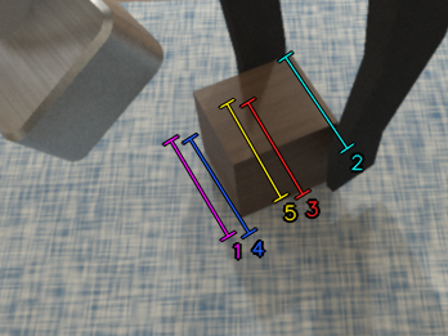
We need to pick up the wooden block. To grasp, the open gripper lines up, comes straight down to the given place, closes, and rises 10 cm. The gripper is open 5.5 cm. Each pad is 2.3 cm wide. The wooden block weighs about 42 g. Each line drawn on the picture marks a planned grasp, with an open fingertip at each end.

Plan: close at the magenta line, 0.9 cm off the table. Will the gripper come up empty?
Yes
